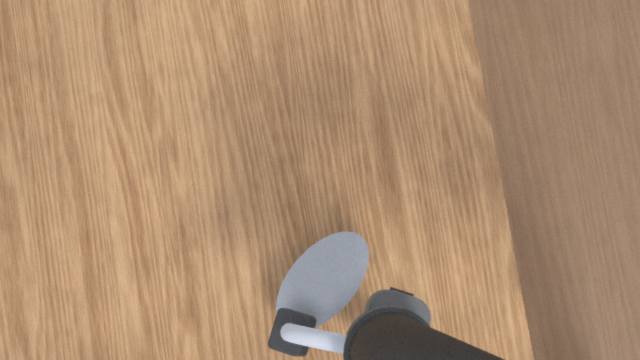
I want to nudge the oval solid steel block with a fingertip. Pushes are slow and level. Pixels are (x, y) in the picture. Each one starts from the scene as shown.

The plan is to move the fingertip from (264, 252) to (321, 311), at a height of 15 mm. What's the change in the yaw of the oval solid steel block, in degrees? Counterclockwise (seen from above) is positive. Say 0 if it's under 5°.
46

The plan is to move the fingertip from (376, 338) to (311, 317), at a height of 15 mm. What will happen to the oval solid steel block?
It slides, and turns clockwise by about 25° (seen from above).

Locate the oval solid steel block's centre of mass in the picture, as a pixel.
(322, 281)

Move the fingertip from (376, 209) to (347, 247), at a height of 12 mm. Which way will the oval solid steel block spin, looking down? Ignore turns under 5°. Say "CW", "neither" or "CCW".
neither
